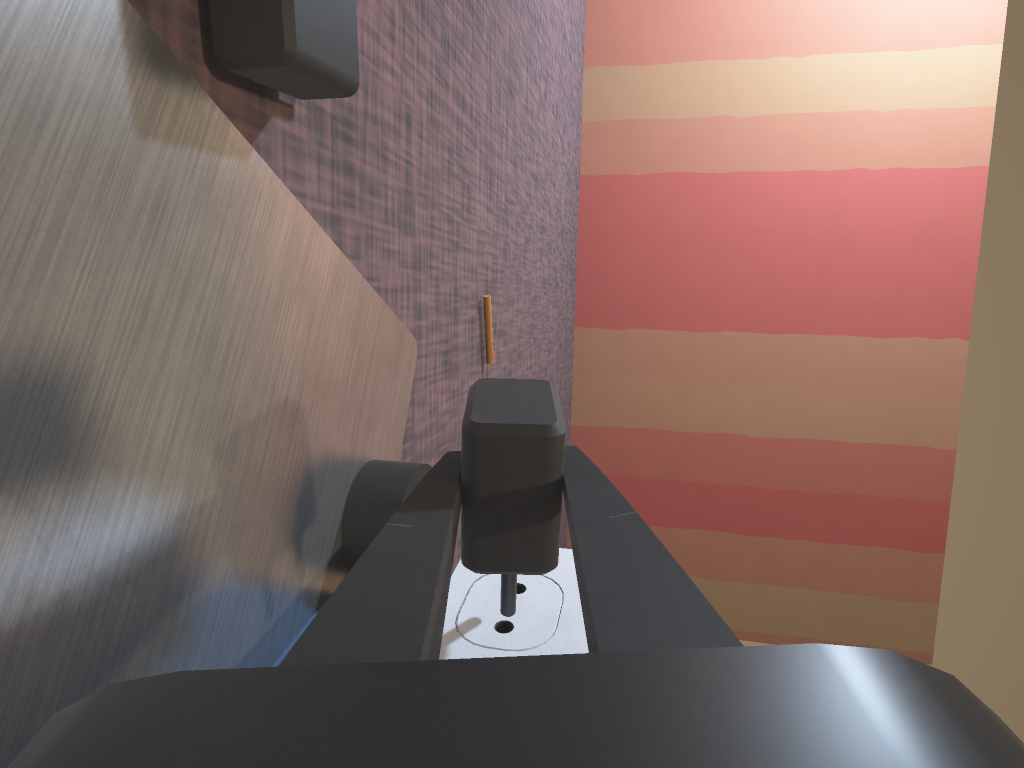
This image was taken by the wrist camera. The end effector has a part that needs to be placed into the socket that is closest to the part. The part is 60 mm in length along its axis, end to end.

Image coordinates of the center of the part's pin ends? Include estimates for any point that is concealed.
(508, 592)

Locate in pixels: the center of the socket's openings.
(511, 606)

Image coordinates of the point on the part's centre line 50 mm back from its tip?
(512, 435)

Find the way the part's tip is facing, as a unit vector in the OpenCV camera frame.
[-0.03, 0.95, 0.31]

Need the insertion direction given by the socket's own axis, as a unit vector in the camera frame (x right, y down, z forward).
[0.02, 0.96, 0.30]

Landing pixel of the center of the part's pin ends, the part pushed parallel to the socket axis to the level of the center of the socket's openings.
(508, 620)

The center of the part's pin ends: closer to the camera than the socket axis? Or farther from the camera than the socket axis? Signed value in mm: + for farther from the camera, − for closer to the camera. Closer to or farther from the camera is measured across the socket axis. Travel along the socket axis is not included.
-6.4

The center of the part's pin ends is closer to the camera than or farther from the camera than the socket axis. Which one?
closer

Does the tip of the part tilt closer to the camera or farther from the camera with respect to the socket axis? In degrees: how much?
farther, 1°

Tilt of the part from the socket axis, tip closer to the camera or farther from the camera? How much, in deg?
farther, 1°

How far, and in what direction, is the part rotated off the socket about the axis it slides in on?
12 degrees counterclockwise

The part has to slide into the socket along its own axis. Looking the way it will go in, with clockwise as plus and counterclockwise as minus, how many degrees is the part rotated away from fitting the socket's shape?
-12°

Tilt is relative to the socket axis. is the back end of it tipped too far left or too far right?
right

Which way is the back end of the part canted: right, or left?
It's canted right.
